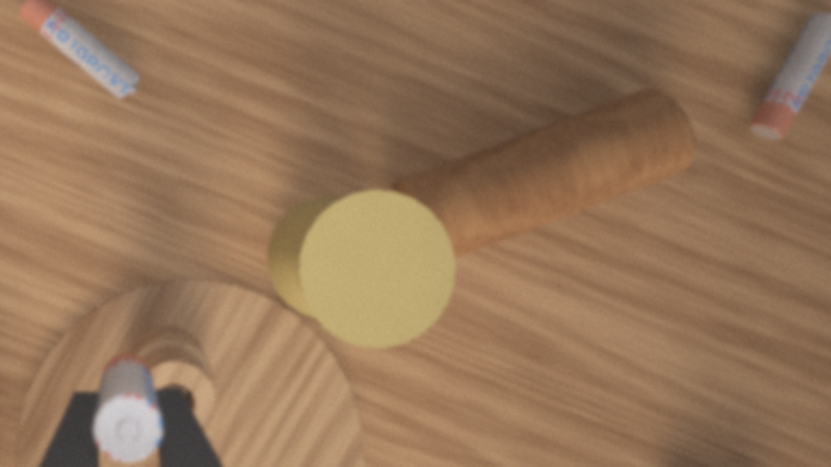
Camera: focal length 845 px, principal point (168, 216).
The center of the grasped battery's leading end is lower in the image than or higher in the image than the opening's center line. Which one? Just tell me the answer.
higher
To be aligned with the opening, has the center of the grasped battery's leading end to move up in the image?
no
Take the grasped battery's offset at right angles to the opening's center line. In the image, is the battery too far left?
Yes
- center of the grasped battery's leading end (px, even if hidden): (126, 378)
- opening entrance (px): (174, 403)
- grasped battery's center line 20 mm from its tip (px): (127, 397)
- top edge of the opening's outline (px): (174, 383)
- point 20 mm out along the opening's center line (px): (177, 422)
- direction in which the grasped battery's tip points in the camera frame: [-0.05, 0.01, 1.00]
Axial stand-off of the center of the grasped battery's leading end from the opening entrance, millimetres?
Can't tell exactly from nearly end-on: about 36 to 60 mm. A side view would help.
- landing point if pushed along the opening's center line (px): (129, 341)
